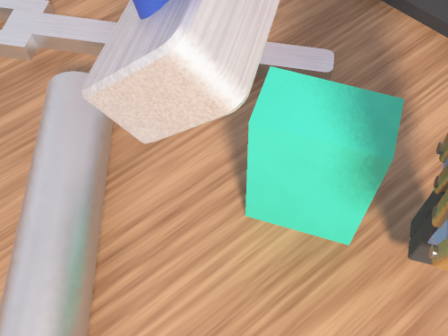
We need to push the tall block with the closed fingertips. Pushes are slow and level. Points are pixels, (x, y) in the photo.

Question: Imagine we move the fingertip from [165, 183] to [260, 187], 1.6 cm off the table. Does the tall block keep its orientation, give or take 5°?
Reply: Yes

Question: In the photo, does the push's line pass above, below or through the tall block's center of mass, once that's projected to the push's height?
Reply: Through it

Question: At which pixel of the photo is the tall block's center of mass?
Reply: [313, 165]

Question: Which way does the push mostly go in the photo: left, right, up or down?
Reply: right
